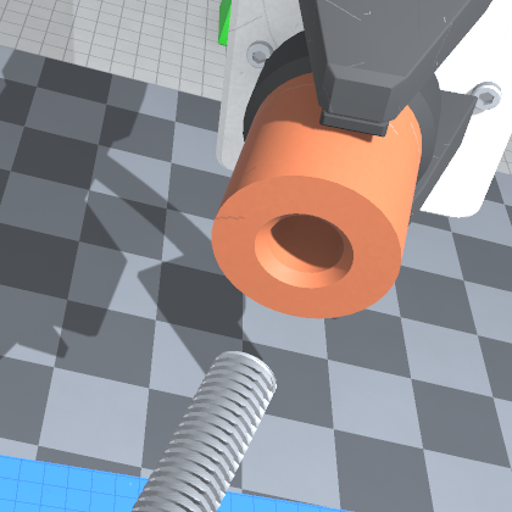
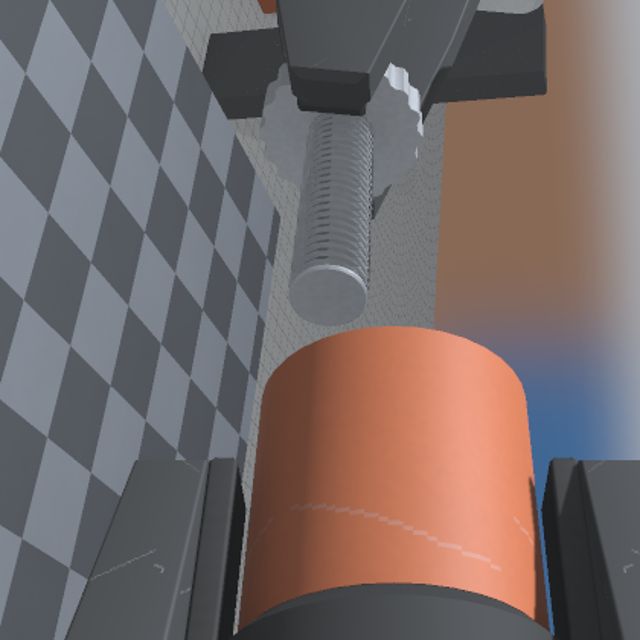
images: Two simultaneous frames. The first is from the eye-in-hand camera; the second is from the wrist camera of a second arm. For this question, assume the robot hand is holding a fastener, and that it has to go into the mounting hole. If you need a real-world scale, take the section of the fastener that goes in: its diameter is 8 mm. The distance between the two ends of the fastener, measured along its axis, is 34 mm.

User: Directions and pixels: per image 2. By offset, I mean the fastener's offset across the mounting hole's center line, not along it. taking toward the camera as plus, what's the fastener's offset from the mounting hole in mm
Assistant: -3.0 mm
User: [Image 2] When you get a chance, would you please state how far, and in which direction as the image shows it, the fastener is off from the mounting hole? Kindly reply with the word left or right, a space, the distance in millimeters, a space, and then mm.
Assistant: left 6.2 mm
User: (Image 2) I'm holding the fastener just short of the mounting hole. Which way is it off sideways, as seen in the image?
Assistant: Left.
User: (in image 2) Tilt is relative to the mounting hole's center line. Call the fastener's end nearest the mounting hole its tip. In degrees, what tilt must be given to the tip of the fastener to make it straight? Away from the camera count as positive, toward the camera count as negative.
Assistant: +8°
